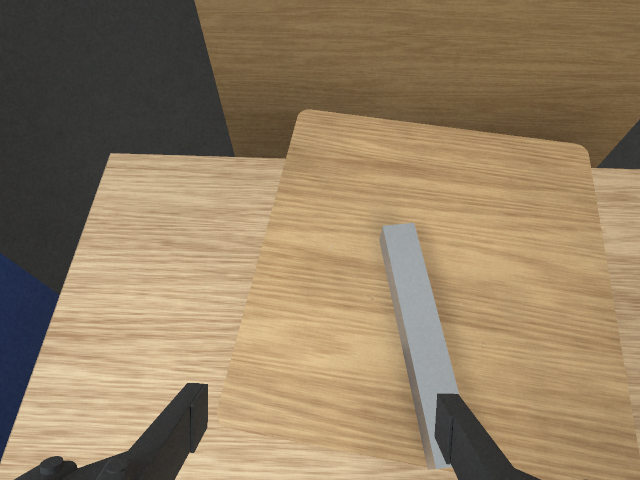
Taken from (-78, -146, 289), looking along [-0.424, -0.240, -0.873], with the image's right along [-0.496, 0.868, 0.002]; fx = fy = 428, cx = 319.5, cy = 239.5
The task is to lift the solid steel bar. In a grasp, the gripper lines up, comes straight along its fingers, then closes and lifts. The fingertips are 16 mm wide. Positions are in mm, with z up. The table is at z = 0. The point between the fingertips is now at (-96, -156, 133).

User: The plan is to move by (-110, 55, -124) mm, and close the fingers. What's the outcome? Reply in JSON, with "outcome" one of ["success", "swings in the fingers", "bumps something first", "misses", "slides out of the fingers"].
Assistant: {"outcome": "bumps something first"}
